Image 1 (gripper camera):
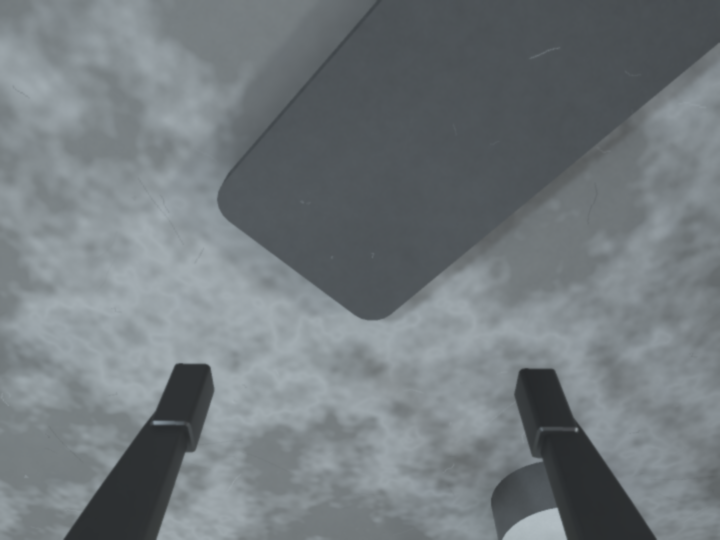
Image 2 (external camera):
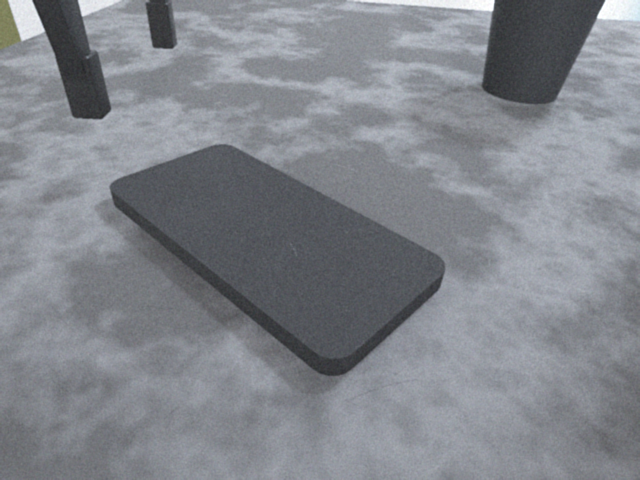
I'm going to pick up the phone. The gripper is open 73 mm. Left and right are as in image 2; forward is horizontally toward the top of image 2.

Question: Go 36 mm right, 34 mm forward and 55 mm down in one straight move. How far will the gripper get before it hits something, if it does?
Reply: About 67 mm
